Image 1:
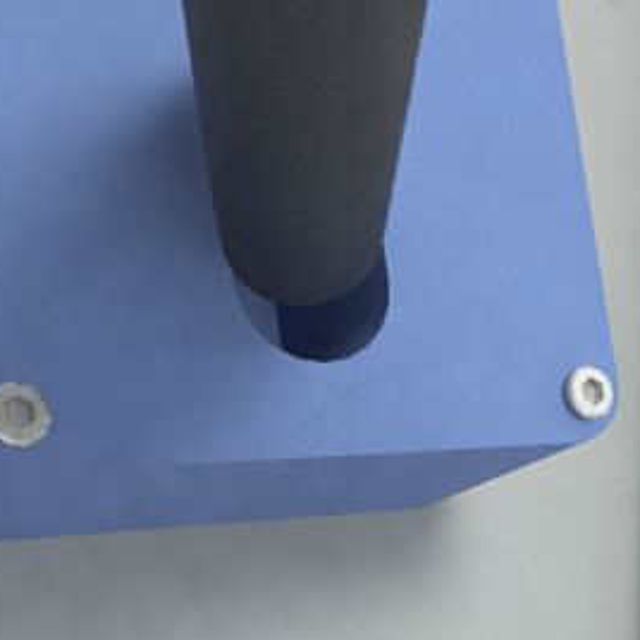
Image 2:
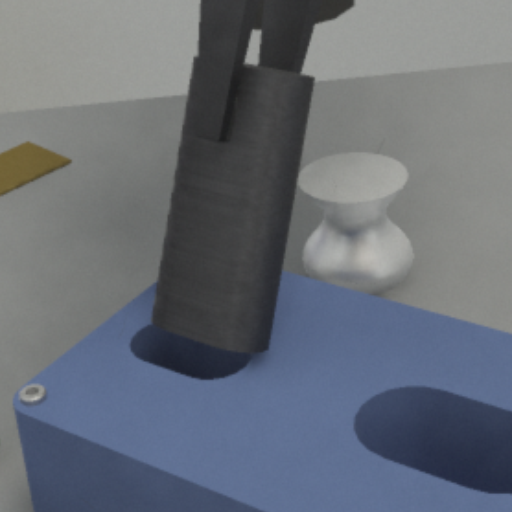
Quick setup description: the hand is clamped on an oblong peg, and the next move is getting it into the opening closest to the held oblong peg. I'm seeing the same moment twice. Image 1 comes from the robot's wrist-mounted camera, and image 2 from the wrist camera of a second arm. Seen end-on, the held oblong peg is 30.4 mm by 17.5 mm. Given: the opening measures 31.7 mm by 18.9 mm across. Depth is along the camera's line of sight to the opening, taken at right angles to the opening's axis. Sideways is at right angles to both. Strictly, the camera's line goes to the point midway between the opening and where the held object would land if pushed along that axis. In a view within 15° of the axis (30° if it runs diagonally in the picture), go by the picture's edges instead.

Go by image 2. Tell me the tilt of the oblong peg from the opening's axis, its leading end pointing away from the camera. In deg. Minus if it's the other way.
-18
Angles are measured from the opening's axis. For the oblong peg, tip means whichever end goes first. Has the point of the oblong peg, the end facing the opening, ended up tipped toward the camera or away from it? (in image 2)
Toward the camera
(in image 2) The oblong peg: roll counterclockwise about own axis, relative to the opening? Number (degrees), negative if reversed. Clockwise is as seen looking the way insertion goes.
1
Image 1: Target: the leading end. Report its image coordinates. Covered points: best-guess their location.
[291, 165]
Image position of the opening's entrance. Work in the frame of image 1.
[304, 220]
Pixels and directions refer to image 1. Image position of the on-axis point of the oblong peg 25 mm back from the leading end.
[291, 36]
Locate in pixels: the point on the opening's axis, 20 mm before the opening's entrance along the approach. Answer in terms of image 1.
[393, 132]
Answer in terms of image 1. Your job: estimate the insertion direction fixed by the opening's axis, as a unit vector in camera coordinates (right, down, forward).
[-0.38, 0.11, 0.92]
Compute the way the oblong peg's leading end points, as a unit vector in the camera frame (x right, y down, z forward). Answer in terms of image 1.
[0.03, 0.07, 1.00]
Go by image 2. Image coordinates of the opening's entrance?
[190, 348]
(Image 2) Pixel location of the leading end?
[209, 333]
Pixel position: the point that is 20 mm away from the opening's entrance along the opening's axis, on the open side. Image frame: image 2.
[181, 276]
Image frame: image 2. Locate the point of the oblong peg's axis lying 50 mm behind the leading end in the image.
[243, 126]
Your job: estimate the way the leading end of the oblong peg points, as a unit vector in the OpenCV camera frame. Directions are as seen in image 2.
[-0.16, 0.98, 0.09]
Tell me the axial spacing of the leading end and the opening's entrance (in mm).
3.9 mm
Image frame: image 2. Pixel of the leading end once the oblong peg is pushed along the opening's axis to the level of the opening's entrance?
[210, 347]
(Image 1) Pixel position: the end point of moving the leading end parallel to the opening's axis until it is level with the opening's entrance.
[276, 181]
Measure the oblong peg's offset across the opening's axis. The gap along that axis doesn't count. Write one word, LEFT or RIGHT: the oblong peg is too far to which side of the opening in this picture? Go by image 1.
LEFT
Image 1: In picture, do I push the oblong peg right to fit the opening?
Yes
